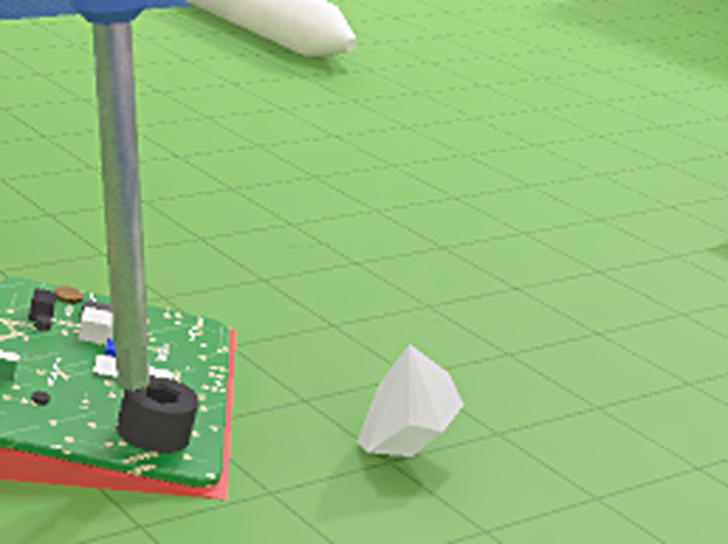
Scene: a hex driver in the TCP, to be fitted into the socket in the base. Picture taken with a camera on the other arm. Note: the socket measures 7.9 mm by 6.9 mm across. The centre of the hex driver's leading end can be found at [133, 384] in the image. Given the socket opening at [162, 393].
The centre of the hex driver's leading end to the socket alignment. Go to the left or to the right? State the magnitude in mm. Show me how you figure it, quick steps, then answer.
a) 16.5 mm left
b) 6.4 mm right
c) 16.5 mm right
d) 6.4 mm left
Tip at [133, 384], socket at [162, 393]
Gap along the axis ≈ 2.3 mm
Pushed straight in, it lands at [131, 394]
Its miss has a component of 29.7 px to the left
Scale that way ≈ 4.63 px/mm
Offset = 29.7 / 4.63 = 6.4 mm
Final answer: b
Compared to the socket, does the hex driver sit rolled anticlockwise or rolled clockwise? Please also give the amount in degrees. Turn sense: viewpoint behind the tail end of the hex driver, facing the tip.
Hard to tell from this view: somewhere between 26° clockwise and 12° anticlockwise. I'd look again from closer, or from another side.
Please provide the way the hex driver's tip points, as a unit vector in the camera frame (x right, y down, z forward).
[0.04, 0.87, 0.50]
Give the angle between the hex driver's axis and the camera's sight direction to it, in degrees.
64°
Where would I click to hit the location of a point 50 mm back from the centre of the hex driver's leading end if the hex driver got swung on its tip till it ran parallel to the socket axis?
[181, 164]
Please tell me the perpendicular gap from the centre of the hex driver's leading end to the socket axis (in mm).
7.2 mm
